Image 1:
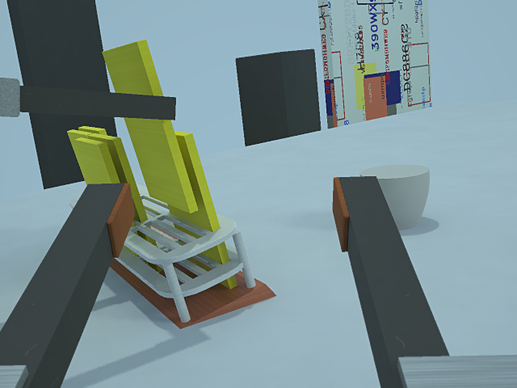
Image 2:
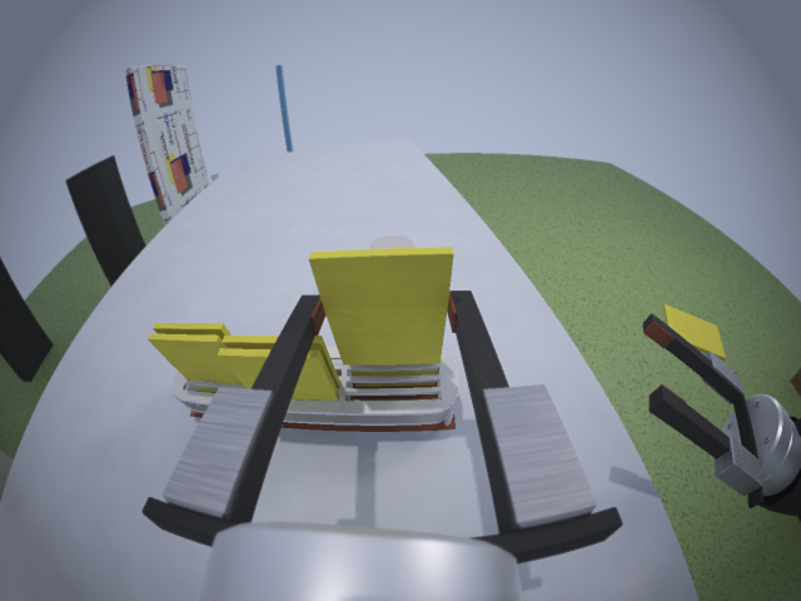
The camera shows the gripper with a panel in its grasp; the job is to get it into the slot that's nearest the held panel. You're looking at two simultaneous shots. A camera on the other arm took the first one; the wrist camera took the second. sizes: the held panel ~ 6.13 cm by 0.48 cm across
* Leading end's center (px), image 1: (172, 203)
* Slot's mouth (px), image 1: (179, 225)
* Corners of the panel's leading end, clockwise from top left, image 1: (149, 196), (157, 194), (198, 210), (190, 213)
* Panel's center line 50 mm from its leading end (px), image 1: (145, 118)
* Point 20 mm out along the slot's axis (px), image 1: (169, 193)
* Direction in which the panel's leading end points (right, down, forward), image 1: [0.25, 0.92, 0.30]
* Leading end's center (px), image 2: (391, 361)
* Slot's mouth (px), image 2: (392, 372)
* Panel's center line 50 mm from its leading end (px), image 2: (386, 311)
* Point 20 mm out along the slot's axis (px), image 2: (390, 356)
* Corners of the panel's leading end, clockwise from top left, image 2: (344, 358), (439, 356), (440, 363), (343, 365)
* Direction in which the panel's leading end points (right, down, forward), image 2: [0.03, 0.66, 0.75]
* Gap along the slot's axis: 14.1 mm
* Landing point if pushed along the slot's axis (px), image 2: (392, 372)
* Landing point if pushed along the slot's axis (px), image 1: (179, 225)
